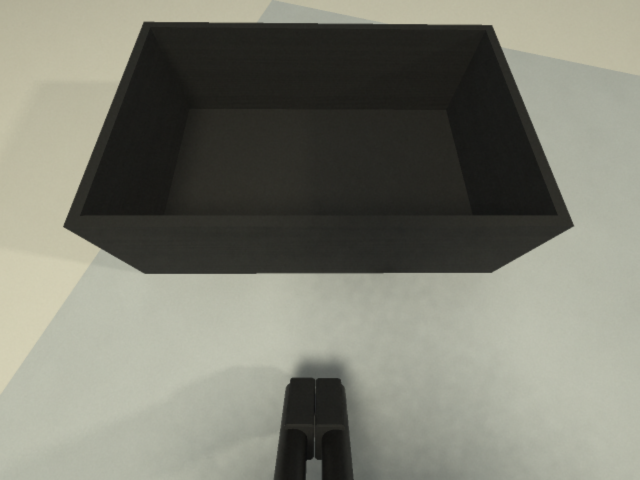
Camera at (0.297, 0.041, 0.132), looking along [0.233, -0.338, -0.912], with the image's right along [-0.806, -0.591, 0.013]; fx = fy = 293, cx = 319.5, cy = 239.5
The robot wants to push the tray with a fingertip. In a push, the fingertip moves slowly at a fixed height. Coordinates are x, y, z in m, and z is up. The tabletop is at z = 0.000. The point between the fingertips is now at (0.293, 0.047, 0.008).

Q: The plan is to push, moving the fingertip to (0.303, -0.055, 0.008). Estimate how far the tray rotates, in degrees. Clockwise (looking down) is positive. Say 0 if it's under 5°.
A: -24
